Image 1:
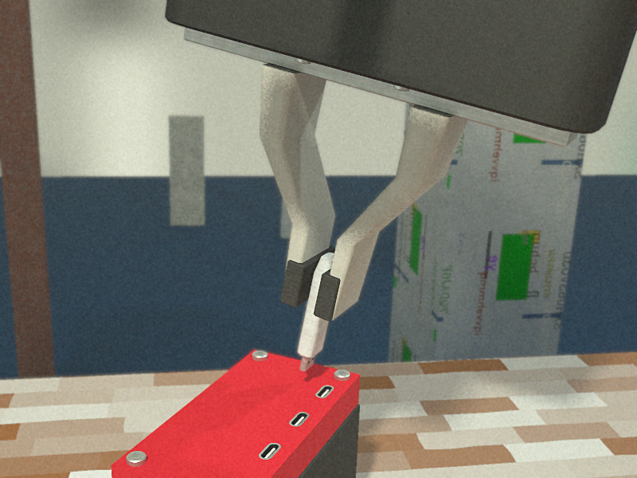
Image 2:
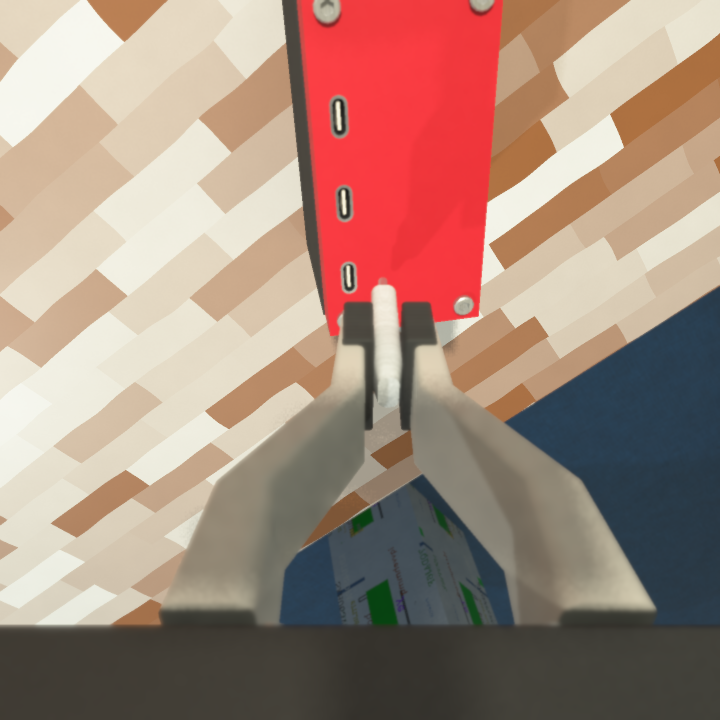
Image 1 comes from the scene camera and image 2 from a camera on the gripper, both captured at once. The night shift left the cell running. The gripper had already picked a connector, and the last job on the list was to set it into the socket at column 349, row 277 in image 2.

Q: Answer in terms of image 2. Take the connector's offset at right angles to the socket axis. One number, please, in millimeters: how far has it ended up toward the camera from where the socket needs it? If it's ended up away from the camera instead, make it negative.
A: -3.0 mm
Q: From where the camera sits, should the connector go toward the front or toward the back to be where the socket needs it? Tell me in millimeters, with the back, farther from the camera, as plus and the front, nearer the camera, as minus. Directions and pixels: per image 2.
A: -3.0 mm
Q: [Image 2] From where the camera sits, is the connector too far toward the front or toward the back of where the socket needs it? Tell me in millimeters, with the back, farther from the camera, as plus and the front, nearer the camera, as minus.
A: +3.0 mm
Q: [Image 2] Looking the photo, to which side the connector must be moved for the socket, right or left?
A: Left
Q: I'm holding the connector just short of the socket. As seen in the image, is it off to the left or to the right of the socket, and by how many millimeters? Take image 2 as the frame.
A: To the right, 7.8 mm
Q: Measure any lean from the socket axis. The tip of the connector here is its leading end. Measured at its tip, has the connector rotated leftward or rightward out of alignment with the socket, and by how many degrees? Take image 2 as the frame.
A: Rightward, 9°
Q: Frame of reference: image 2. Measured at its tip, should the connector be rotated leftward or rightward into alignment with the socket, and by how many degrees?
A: Leftward, 9°
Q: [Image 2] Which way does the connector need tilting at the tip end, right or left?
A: Left
